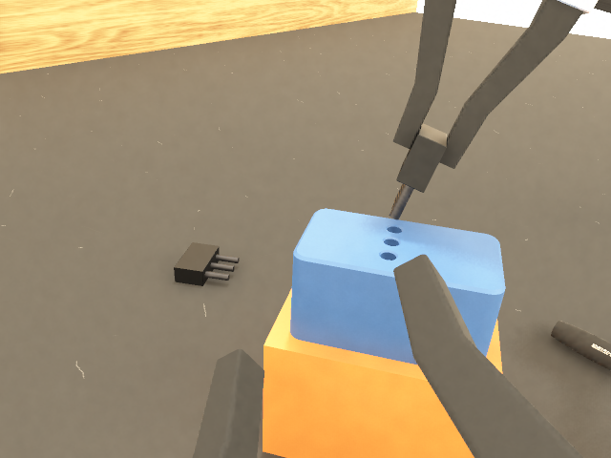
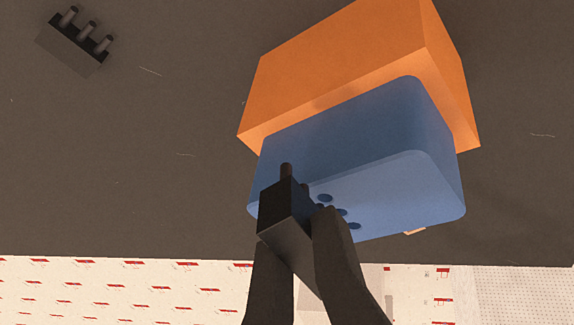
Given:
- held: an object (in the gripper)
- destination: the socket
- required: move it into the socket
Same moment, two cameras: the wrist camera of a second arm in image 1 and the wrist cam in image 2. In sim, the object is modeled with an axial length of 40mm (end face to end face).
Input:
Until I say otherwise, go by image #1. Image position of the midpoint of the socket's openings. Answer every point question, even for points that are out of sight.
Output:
[391, 241]
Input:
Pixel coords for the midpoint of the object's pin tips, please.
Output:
[396, 209]
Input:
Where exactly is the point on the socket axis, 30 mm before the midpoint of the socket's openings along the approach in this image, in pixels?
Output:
[400, 178]
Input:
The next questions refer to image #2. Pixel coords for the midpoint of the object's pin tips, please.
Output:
[303, 187]
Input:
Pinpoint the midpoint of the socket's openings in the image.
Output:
[339, 213]
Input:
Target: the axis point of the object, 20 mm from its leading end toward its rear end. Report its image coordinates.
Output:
[305, 221]
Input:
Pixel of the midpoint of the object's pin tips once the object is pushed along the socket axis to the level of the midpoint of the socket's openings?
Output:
[303, 182]
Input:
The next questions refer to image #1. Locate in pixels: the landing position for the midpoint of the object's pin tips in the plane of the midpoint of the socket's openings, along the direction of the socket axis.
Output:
[395, 215]
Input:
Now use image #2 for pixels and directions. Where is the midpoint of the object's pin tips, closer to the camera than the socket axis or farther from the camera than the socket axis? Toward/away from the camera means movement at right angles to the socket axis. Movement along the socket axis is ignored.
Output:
Closer
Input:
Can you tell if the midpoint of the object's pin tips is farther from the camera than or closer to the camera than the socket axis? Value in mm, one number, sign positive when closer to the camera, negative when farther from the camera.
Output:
+19.9
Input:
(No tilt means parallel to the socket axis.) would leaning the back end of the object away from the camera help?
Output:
yes
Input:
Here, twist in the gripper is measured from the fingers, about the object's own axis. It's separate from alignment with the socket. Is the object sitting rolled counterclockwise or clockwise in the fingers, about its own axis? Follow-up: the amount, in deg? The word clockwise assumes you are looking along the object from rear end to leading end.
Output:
0°
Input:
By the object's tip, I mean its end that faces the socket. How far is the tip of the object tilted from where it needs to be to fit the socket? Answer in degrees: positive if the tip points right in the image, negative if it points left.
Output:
-8°
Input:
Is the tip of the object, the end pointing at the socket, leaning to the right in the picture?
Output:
No
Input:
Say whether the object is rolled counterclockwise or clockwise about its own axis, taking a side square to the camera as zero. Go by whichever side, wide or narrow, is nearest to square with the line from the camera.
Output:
Counterclockwise
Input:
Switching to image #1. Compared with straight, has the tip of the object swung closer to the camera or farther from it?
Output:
closer
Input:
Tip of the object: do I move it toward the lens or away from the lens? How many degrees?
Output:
Away from the lens, 9°
